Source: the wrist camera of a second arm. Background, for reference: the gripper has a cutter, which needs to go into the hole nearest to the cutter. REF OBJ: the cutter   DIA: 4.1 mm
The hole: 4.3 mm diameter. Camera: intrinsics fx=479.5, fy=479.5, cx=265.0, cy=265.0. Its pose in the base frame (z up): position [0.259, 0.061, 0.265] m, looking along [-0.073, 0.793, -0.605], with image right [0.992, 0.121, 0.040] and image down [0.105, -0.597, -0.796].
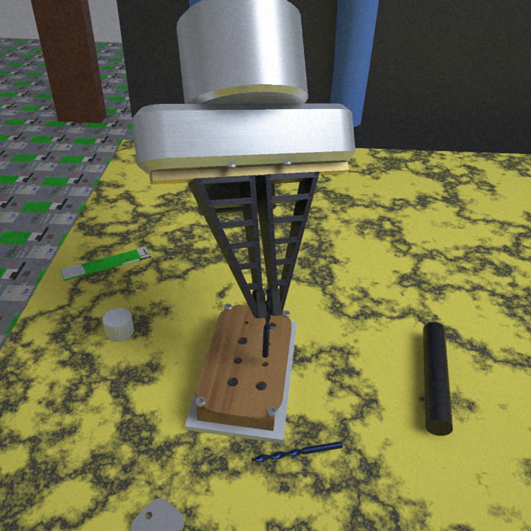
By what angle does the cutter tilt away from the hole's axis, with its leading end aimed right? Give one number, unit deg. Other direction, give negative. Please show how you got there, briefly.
Leading end at (265, 355)
50 mm back along its center line: (268, 298)
If it were straight, that would be at (268, 298)
The difference has a component of 0.0 px right
At about 1.67 px/mm, that's 0.0 / 1.67 = 0.0 mm
Its top leans asin(0.0 / 50) = 0° that way
So: 0

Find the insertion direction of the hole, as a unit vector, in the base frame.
[0.00, 0.00, -1.00]

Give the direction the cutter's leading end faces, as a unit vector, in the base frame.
[0.00, 0.00, -1.00]

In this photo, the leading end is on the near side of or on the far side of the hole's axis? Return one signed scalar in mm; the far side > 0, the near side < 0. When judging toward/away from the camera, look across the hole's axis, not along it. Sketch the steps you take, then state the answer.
Leading end at (265, 355), hole at (264, 363)
Gap along the axis ≈ 7.8 mm
Pushed straight in, it lands at (264, 363)
Its miss has a component of 0.1 px to the far side
Scale that way ≈ 1.14 px/mm
Offset = 0.1 / 1.14 = 0.1 mm
So: 0.1

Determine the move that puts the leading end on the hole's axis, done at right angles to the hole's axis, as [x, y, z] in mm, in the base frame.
[0.1, -0.1, 0.0]

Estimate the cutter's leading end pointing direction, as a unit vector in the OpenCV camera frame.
[-0.04, 0.80, 0.60]

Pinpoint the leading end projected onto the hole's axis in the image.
(265, 356)
